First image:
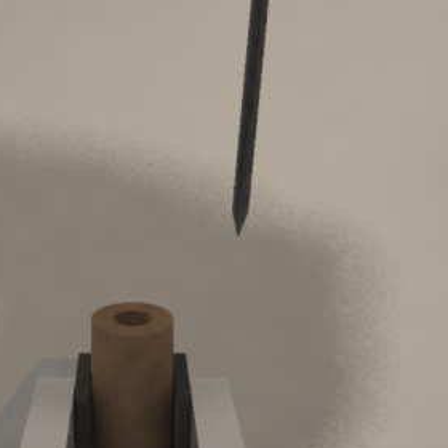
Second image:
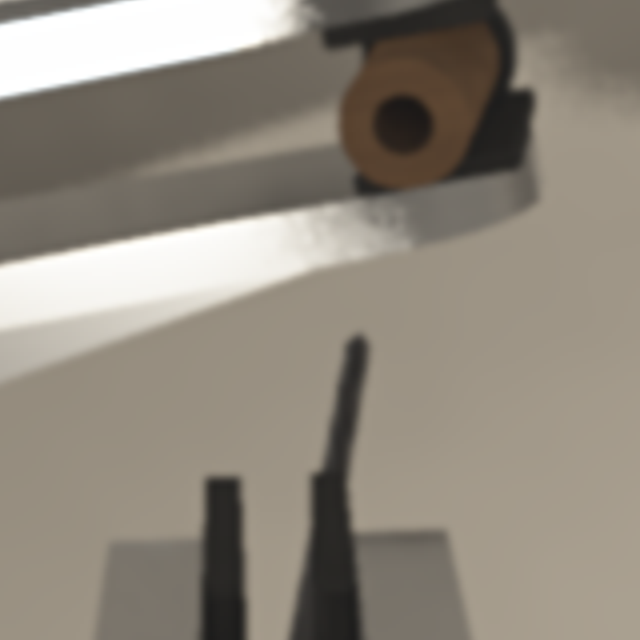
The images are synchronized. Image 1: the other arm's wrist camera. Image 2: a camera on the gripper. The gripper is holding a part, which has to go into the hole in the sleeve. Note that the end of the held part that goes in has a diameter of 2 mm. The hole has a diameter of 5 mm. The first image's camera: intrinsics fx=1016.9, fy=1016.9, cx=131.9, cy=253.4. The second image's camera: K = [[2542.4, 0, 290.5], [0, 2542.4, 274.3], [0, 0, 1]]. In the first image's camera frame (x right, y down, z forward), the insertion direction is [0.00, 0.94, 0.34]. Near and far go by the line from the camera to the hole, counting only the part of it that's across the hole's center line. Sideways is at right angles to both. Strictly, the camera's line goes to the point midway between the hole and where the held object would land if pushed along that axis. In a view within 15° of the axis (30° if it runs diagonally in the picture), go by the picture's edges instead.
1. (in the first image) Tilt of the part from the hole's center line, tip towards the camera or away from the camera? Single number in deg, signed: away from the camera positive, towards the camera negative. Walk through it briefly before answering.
If it were straight, the part would be seen about 71° from end-on
It's seen about 76° from end-on
Its rear end leans 76 - 71 = 5° away from the camera, so its tip points towards the camera
Answer: -5
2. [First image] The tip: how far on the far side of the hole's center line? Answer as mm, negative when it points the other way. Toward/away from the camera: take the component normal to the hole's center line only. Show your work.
The first image: tip at [237, 235], hole at [132, 318]
The second image: tip at [360, 334], hole at [403, 124]
Let g be the gap along the axis, d the offset away from the first image's camera, and s the offset to the right in the first image
s ≈ 12.7 mm
In the first image it looks 9.8 mm out along the axis: 0.92 g + 0.4 d - 0.02 s = 9.8
In the second image it looks 4.7 mm across the axis (right is positive): 0.81 d + 0.59 s = 4.7
Solving: g = 12.4 mm, d = -3.4 mm
Answer: -3.4
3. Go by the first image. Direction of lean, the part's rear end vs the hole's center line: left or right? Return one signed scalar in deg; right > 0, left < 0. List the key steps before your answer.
Tip at [237, 235]
20 mm back along its center line: [253, 65]
If it were straight, that would be at [244, 66]
The difference has a component of 10.2 px right
At about 8.91 px/mm, that's 10.2 / 8.91 = 1.1 mm
Its rear end leans asin(1.1 / 20) = 3° that way, so its tip points left
Answer: 3
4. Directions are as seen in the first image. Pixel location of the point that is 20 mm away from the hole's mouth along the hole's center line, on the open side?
[132, 165]
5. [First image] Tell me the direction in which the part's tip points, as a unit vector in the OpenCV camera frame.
[-0.06, 0.96, 0.28]
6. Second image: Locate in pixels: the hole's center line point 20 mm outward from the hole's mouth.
[365, 194]
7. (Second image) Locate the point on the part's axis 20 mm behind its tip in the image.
[340, 442]
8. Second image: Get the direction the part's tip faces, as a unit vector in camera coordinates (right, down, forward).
[0.09, -0.35, 0.93]
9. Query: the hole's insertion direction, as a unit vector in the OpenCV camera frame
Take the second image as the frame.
[0.18, -0.30, 0.94]
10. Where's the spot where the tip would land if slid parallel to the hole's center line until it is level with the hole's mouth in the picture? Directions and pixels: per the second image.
[383, 283]
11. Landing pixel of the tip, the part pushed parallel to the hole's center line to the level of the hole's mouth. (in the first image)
[234, 332]
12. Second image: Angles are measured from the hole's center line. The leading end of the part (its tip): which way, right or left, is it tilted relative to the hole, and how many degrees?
Left, 5°
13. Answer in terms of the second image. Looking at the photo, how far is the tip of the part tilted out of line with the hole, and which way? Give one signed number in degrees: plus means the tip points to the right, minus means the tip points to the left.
-5°
